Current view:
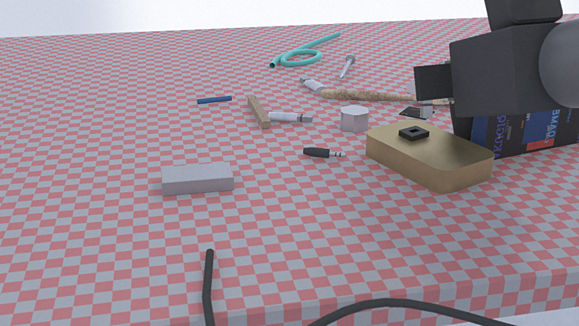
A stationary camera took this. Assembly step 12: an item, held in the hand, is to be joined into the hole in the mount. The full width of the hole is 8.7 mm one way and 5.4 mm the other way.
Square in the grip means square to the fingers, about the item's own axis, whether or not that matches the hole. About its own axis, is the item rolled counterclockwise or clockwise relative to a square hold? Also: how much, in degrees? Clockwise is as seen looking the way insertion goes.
Hard to tell from this view: somewhere between 36° clockwise and 7° counterclockwise. A closer look or another angle would help.

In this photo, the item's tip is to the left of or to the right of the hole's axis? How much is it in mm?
8.4 mm right

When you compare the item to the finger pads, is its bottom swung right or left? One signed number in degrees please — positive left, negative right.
4

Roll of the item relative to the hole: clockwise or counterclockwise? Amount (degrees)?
Unclear from this view: probably between 44° clockwise and 1° clockwise. I'd look again from closer, or from another side.

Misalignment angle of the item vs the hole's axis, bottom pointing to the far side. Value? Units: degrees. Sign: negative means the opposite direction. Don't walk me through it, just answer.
-15

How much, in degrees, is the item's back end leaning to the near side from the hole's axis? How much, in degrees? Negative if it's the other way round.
-15

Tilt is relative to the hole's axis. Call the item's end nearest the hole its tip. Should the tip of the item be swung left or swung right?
It should be swung left.

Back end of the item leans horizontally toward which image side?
Left
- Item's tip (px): [426, 117]
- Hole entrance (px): [414, 130]
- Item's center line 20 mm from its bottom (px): [426, 92]
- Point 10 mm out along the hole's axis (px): [415, 119]
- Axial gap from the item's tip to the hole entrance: 11.6 mm
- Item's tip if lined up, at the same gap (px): [415, 117]
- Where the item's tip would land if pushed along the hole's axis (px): [424, 131]
